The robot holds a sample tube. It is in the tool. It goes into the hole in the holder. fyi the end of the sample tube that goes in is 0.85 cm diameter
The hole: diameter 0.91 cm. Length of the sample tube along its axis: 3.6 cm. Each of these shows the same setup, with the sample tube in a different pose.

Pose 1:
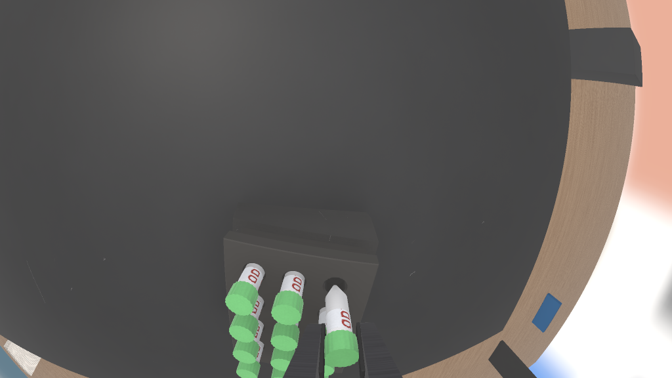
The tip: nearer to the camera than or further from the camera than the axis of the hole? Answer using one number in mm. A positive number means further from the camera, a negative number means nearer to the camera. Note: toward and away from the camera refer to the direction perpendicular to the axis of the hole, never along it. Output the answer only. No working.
0
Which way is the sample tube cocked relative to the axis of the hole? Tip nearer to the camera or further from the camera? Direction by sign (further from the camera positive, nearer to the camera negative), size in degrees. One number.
0
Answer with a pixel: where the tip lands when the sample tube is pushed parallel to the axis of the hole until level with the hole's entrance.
(335, 286)

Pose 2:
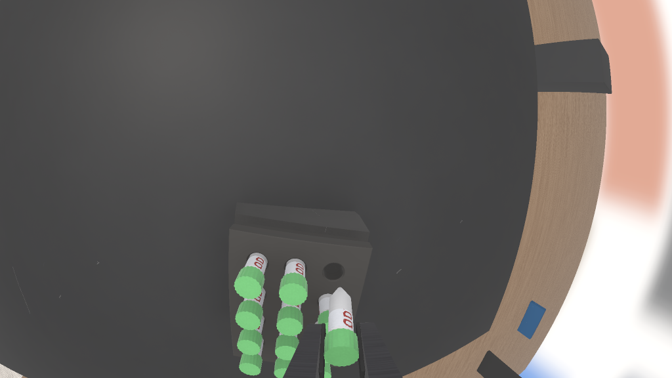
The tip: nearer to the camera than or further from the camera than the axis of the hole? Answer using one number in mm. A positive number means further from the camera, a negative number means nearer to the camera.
3
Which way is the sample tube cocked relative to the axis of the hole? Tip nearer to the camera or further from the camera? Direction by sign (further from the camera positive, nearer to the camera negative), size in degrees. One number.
-1
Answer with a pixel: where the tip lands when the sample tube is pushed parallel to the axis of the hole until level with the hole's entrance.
(337, 276)

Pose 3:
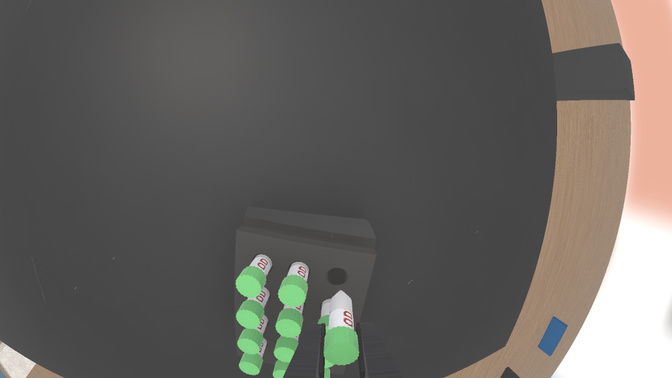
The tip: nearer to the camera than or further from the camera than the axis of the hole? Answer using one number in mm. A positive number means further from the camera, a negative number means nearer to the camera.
2
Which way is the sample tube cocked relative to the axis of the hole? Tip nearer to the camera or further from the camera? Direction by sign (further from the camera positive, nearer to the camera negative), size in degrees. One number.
0
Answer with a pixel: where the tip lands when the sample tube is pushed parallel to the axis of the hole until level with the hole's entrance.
(340, 281)

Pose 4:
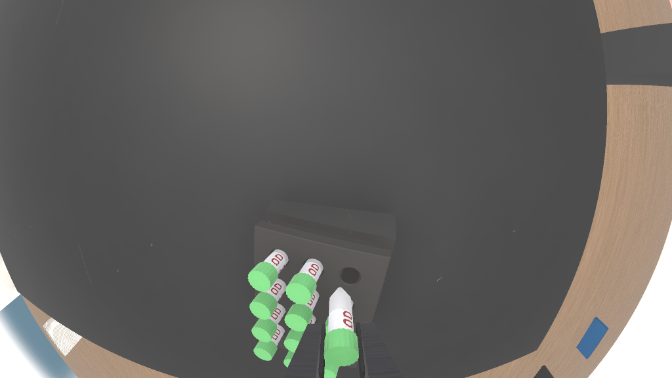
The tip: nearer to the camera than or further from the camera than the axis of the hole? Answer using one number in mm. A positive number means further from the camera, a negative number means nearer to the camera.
1
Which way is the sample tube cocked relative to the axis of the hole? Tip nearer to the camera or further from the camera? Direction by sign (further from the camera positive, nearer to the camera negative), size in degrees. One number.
3
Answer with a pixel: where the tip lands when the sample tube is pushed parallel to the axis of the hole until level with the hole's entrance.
(344, 276)

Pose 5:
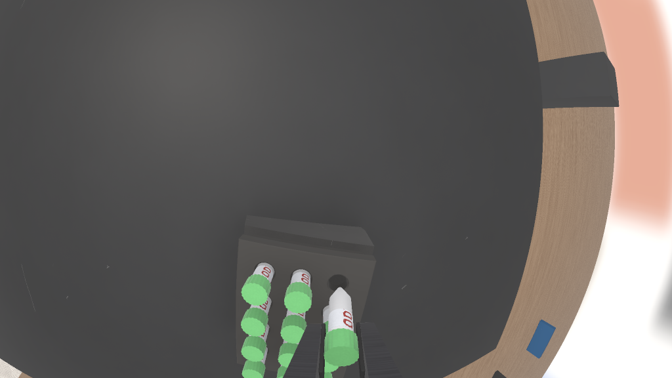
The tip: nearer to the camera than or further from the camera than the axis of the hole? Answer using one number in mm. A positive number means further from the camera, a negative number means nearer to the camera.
-4
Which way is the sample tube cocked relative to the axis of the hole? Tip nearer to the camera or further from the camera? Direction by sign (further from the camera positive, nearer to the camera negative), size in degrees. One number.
-6
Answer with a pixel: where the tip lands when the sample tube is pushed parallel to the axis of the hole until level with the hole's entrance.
(338, 276)

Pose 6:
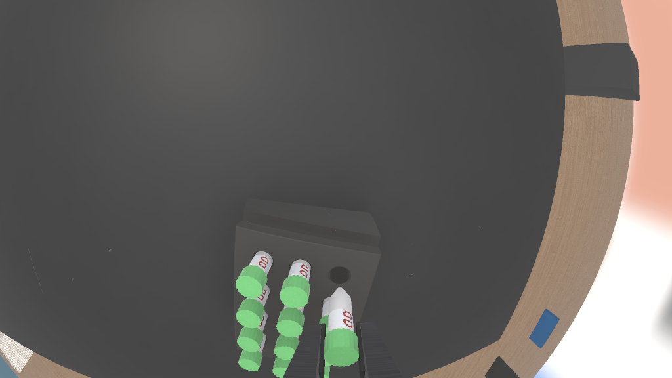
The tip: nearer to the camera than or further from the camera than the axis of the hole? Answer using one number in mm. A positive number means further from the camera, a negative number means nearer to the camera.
2
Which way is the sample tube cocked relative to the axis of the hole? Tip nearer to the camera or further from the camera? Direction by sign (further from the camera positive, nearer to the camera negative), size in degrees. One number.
0
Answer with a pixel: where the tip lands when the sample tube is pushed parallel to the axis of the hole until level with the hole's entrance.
(339, 279)

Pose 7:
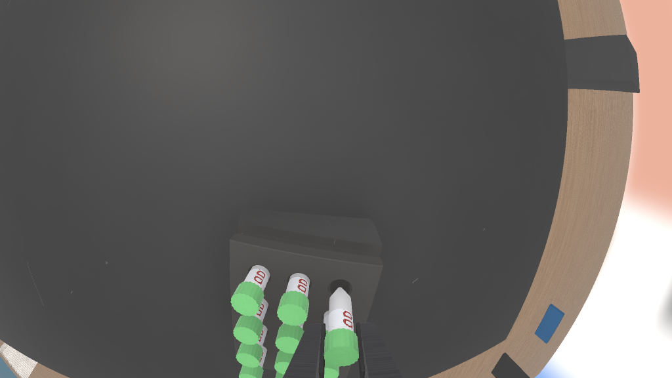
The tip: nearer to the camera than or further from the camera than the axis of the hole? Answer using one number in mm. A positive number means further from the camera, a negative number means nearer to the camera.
0
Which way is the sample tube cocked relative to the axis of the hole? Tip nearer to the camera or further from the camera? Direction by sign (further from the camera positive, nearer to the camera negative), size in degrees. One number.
0
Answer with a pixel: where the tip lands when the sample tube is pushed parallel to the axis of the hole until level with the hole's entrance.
(339, 289)

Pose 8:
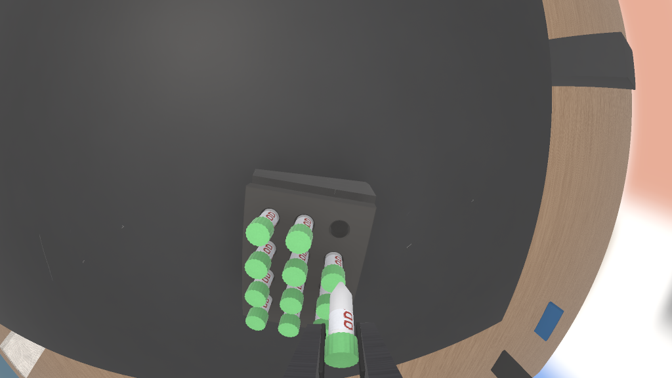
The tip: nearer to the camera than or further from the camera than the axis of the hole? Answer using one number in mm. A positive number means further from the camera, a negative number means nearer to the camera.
14
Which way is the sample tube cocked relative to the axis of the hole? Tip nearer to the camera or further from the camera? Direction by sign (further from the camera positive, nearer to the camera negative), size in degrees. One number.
-8
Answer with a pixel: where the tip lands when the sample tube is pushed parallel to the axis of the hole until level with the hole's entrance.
(340, 254)
